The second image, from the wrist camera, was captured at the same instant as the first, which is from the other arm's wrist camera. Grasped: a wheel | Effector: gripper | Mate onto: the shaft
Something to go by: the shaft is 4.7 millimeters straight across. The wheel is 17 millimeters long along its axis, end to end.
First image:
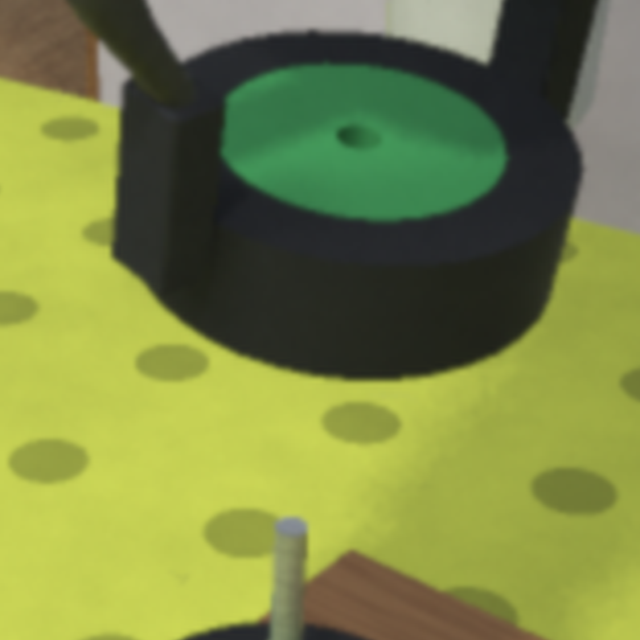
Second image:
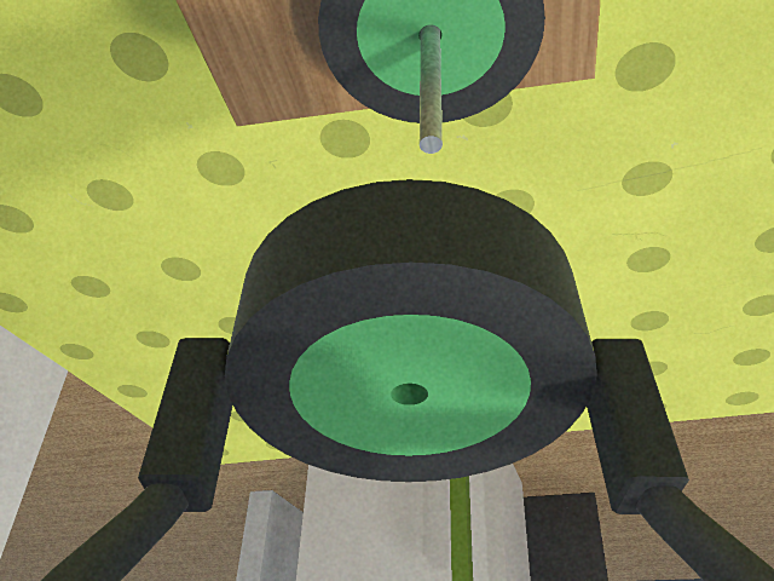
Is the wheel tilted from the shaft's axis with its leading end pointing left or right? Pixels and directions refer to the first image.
left
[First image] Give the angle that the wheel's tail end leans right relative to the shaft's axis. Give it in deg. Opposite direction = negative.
5
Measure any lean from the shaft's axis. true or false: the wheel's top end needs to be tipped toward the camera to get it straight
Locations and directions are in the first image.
false
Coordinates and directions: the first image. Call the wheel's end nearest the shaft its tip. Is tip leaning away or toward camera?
away
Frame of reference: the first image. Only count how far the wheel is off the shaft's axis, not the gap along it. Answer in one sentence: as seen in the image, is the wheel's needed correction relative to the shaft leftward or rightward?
Its needed correction is leftward.
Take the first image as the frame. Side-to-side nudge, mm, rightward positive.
-4 mm
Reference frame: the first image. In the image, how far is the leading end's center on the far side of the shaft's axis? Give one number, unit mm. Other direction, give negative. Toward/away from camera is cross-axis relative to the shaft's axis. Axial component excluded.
1
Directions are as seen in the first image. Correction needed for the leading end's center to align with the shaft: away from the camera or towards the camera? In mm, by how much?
1 mm towards
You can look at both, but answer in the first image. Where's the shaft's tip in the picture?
(291, 526)
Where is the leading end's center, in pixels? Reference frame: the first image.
(339, 254)
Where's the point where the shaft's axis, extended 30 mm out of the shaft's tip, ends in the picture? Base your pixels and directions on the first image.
(301, 339)
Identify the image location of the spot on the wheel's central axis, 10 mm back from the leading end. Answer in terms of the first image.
(350, 186)
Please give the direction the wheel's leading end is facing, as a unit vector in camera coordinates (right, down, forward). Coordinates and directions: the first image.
[-0.03, 0.72, 0.69]
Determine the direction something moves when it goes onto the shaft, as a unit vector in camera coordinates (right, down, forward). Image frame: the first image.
[0.03, 0.81, 0.59]
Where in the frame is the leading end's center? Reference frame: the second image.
(408, 308)
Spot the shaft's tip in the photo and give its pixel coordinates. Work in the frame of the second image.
(430, 145)
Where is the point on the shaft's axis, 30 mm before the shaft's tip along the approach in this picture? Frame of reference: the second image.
(431, 260)
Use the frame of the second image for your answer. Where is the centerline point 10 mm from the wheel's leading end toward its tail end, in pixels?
(408, 356)
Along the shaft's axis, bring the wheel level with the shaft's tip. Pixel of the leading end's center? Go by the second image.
(411, 136)
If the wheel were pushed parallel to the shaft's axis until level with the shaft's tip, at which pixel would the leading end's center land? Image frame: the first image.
(322, 522)
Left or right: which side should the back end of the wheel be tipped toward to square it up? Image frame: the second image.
Left
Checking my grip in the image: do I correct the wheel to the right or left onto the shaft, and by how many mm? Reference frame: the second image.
Right, 4 mm
